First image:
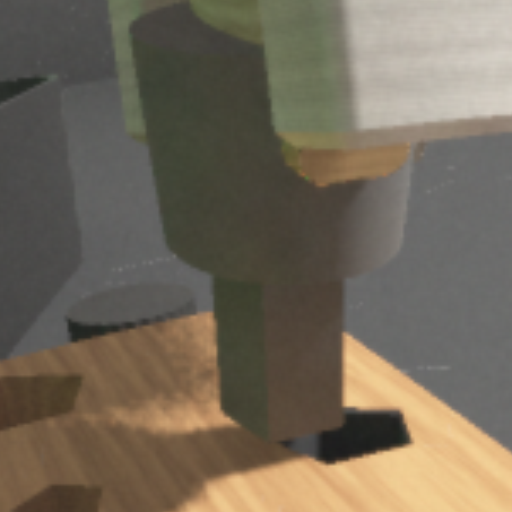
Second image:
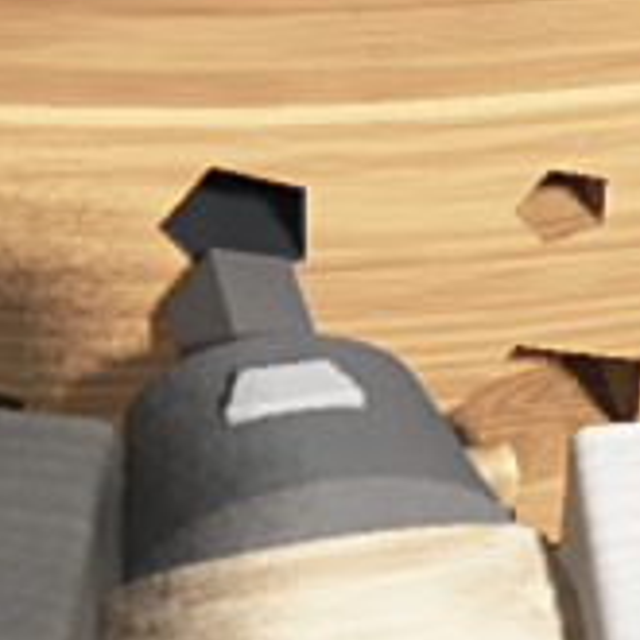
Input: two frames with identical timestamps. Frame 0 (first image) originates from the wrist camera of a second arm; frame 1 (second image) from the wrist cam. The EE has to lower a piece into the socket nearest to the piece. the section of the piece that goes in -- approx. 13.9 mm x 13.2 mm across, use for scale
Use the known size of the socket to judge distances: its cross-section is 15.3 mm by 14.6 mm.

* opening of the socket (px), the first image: (345, 432)
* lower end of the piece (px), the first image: (287, 411)
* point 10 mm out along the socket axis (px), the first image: (339, 349)
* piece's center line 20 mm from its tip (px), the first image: (281, 245)
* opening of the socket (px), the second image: (239, 226)
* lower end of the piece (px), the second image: (234, 292)
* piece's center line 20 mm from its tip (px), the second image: (270, 412)
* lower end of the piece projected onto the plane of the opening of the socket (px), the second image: (233, 272)
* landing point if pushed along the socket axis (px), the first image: (290, 441)
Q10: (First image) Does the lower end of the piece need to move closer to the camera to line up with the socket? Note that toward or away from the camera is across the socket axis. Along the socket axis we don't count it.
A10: no
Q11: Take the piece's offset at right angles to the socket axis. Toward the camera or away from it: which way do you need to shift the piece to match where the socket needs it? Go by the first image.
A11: Away
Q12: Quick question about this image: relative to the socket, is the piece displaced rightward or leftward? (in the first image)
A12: It's displaced leftward.
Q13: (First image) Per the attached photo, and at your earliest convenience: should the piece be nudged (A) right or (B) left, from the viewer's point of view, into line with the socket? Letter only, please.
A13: A
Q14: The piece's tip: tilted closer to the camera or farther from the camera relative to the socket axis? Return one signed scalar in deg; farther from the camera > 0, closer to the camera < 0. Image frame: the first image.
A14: 7
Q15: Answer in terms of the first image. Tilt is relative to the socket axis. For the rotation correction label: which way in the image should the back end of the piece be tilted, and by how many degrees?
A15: Left, 3°
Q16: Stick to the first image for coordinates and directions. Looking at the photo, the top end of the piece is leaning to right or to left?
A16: right
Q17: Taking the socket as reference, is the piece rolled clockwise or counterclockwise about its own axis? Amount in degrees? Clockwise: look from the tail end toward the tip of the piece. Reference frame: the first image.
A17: 0°
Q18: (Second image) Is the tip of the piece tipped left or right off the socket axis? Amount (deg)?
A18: 8° left
